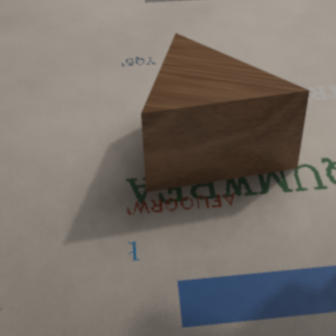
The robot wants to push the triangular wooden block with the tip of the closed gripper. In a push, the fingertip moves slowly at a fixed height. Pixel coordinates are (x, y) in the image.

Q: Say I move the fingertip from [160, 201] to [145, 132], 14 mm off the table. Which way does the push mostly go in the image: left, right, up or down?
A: up

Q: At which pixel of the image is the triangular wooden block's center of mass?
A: [207, 117]

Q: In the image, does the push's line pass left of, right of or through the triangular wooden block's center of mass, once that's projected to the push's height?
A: Left of it

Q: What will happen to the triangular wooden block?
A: It slides, and turns clockwise by about 35° (seen from above).
